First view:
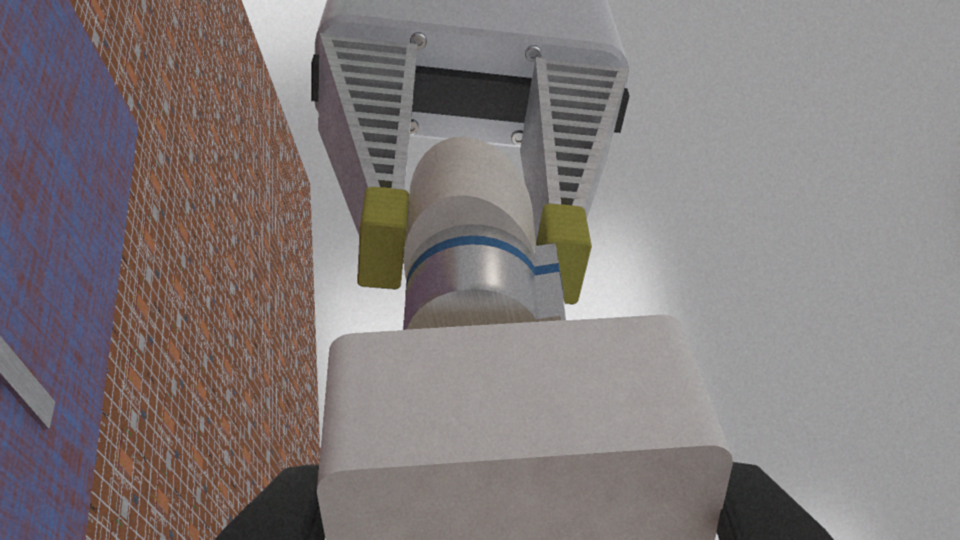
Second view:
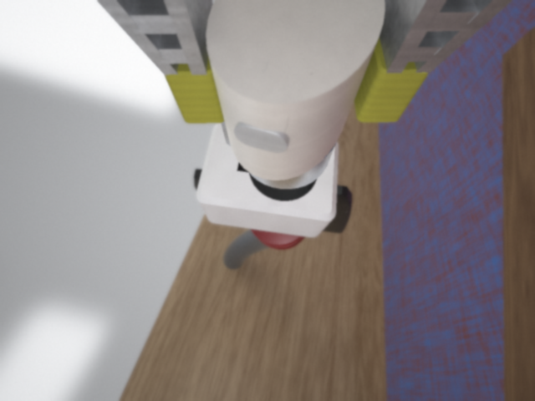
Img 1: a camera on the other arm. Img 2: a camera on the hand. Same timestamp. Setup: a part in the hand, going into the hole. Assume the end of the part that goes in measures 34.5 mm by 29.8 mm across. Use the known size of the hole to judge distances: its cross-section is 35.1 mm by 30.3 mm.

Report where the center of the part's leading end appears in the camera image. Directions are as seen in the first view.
(473, 342)

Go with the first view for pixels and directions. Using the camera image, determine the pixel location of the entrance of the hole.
(476, 407)

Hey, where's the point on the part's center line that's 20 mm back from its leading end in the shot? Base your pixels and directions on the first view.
(472, 281)

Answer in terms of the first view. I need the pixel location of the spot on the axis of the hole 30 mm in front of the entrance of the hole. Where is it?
(465, 302)

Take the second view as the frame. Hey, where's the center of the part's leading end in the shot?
(285, 150)

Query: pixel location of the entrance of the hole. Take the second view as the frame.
(283, 169)

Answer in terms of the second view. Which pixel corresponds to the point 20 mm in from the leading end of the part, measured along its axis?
(289, 109)

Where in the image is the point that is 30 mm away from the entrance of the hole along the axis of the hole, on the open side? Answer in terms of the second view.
(292, 126)

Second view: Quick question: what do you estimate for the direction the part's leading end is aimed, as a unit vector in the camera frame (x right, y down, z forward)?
[0.01, 0.38, 0.92]

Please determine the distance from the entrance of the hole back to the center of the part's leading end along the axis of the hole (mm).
25.5 mm

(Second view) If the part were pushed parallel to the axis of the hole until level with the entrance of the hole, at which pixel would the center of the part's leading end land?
(278, 183)

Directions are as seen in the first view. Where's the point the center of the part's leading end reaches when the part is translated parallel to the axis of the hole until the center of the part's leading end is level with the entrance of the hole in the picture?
(483, 433)

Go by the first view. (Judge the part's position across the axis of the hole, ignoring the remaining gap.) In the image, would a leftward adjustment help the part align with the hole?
Yes

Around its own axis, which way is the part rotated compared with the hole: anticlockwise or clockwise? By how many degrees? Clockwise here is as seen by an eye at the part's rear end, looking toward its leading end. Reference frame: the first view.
clockwise, 10 degrees

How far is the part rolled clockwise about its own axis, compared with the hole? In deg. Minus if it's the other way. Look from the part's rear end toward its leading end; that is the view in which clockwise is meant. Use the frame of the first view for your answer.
+10

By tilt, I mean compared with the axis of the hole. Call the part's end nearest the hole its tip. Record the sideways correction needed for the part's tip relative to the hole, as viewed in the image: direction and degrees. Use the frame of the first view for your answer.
Right, 3°

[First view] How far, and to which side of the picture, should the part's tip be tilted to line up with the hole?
3° to the right

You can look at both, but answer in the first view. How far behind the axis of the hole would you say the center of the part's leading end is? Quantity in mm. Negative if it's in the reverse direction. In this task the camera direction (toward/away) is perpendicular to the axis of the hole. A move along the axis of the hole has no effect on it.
+7.1

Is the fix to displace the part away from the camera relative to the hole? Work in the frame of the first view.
No

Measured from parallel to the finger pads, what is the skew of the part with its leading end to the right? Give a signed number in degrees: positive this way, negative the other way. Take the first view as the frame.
0
